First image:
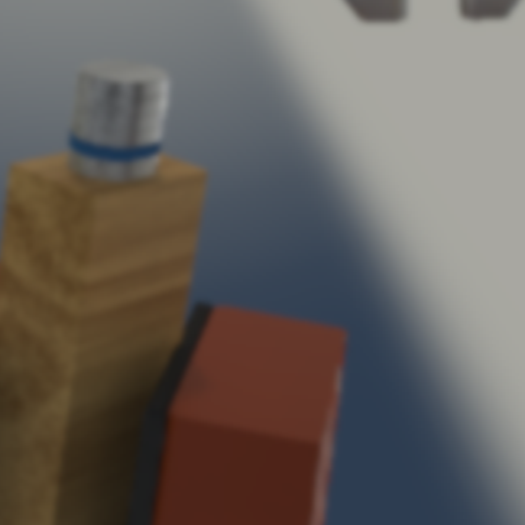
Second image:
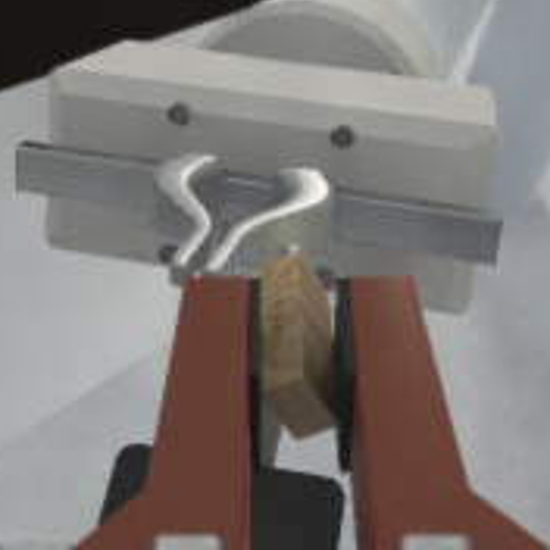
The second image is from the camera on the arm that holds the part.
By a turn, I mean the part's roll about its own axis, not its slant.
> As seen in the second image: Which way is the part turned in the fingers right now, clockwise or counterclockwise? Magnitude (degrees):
counterclockwise, 28°
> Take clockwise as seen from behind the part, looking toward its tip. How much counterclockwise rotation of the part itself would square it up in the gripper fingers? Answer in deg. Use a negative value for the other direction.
-28
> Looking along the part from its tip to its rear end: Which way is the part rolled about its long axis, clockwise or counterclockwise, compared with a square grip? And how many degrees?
clockwise, 28°
